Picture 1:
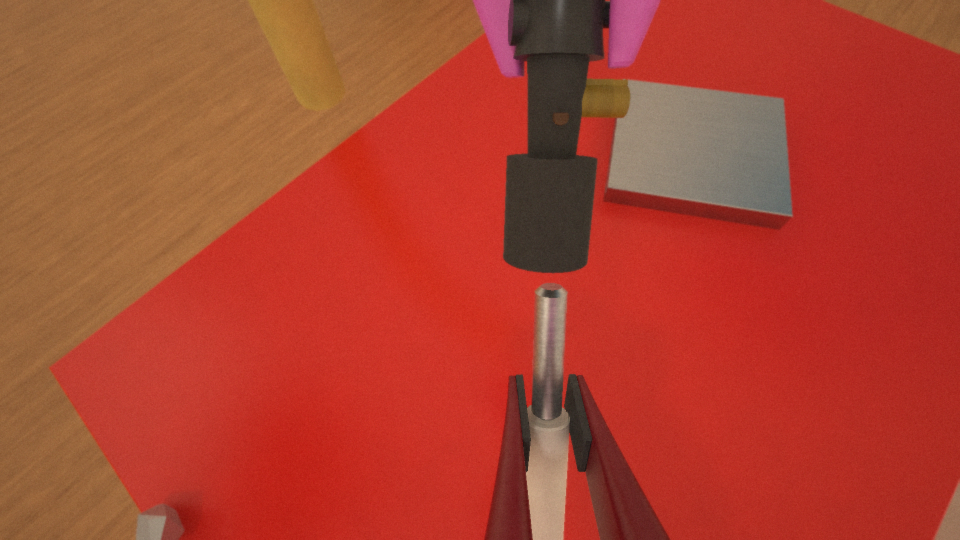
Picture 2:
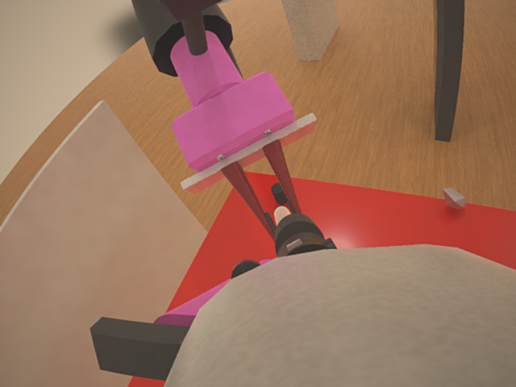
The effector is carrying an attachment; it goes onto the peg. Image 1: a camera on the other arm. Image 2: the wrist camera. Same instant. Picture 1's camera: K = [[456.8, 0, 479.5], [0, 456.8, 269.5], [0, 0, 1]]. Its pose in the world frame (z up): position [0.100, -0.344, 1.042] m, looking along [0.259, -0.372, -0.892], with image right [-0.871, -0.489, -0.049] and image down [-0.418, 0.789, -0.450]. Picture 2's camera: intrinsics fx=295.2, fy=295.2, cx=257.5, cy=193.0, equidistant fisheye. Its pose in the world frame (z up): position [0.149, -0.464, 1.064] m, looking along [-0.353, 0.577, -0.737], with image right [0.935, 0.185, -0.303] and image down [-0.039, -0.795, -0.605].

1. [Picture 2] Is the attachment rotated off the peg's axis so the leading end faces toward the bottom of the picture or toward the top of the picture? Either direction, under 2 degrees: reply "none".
none
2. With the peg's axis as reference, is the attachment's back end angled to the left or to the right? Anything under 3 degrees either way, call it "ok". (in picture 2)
ok
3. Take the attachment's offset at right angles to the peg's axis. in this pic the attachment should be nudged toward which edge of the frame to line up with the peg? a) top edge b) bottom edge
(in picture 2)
b
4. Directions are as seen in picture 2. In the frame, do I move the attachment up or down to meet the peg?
down
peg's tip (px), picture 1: (551, 286)
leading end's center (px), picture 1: (544, 259)
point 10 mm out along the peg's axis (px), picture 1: (552, 249)
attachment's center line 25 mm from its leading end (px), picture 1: (551, 155)
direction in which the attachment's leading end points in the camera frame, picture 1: [-0.02, 0.95, 0.33]
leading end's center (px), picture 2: (296, 234)
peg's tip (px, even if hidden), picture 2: (294, 242)
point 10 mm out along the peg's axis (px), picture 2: (296, 247)
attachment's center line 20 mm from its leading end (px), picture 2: (299, 243)
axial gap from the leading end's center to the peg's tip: 0.9 cm
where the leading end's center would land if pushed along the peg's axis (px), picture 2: (294, 230)
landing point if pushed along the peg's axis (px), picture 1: (543, 294)
